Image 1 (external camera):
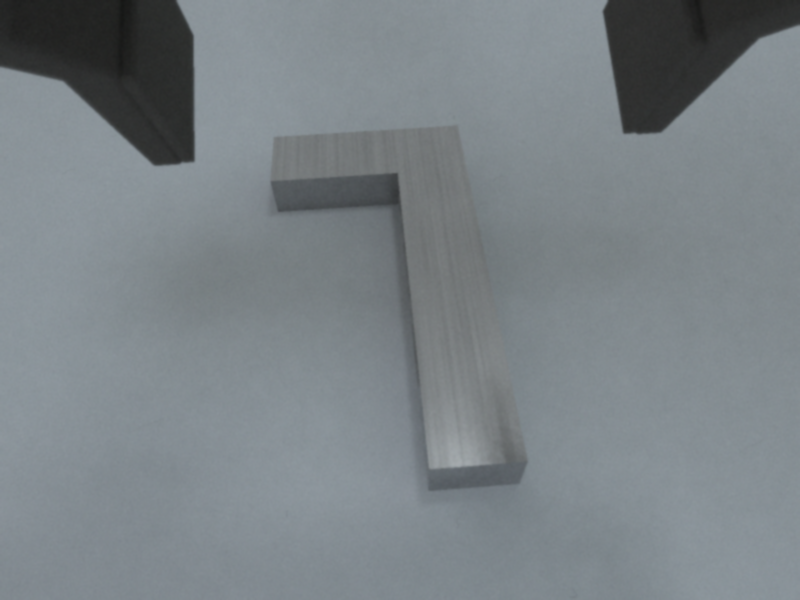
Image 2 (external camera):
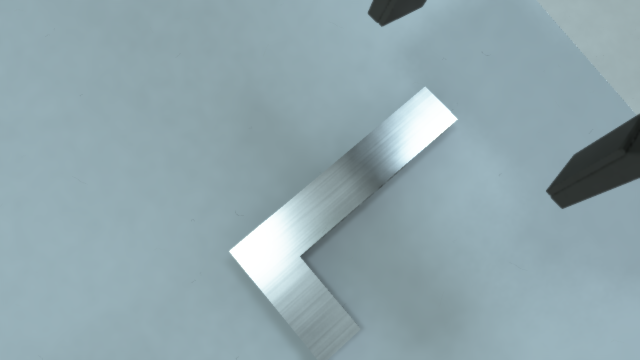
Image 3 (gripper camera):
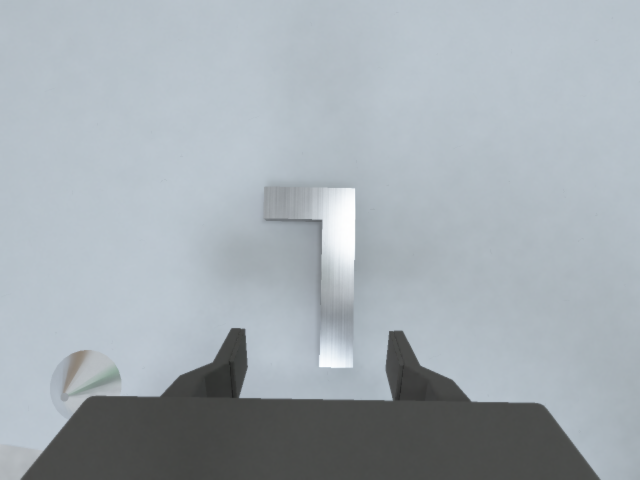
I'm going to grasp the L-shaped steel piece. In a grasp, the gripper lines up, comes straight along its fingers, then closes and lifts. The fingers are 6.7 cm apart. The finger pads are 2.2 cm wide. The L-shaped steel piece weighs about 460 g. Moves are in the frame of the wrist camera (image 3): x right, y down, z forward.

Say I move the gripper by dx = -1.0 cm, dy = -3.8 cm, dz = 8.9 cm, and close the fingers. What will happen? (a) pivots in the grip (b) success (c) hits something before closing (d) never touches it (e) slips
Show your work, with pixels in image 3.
Open fingertips: (258, 258) and (350, 259)
Their height above the table: 1.2 cm
Way in: a finger hits the L-shaped steel piece at (353, 278).
Answer: c
